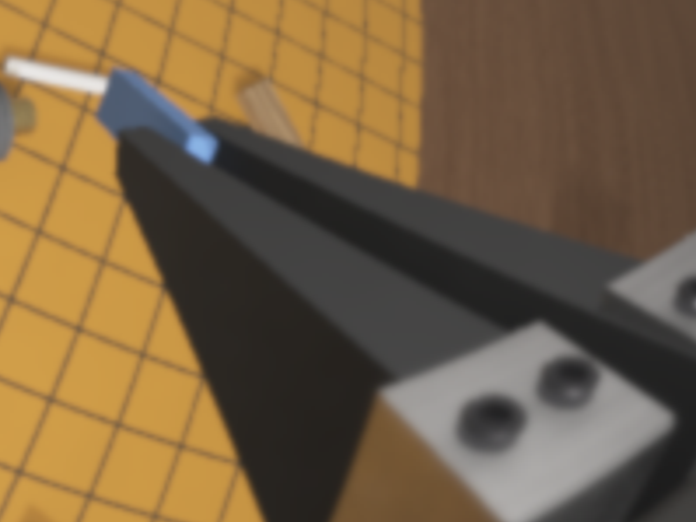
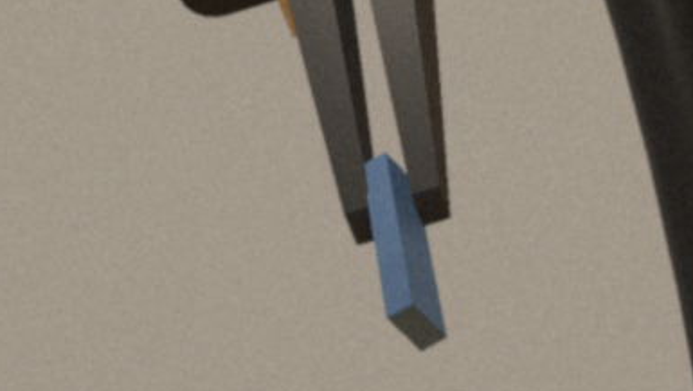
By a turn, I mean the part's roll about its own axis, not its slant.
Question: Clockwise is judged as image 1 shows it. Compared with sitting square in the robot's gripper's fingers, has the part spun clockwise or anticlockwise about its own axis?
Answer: clockwise

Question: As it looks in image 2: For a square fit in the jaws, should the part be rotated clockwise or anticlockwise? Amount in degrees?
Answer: 18.3 degrees clockwise

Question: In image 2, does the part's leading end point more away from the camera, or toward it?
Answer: toward

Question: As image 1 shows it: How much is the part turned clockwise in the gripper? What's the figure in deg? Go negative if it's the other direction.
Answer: 18.3
